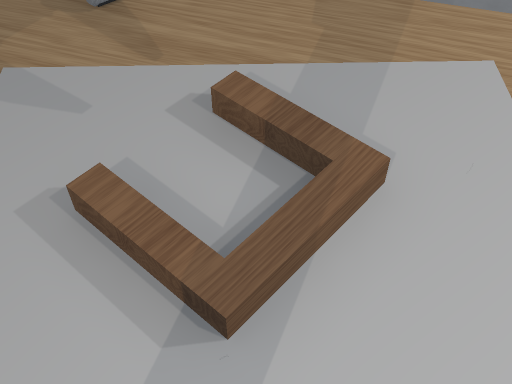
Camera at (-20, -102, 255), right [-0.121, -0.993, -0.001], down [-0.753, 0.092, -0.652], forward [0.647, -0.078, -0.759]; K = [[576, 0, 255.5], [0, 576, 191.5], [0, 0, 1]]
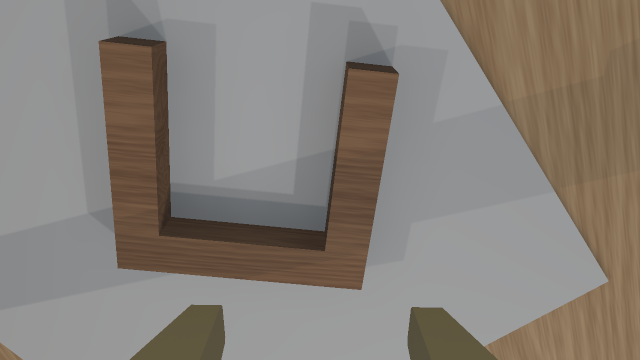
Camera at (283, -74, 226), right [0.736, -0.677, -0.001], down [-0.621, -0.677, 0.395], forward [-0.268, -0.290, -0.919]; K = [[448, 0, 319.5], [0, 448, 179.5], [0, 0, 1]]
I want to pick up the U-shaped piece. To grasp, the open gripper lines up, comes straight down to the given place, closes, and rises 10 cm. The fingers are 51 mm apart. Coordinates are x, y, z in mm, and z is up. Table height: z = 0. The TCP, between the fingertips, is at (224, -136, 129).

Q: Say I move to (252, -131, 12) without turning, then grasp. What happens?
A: It's held firmly, and lifts cleanly.

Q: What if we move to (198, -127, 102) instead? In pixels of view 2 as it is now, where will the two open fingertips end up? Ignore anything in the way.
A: (165, 294) and (316, 296)

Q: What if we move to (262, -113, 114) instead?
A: (266, 159) and (456, 161)

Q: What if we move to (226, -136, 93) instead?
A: (246, 249) and (393, 251)

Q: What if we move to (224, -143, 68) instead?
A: (266, 229) and (392, 230)

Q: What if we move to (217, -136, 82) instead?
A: (234, 248) and (370, 250)

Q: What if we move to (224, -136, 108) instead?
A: (235, 278) and (395, 280)

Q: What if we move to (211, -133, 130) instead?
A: (181, 344) and (364, 346)
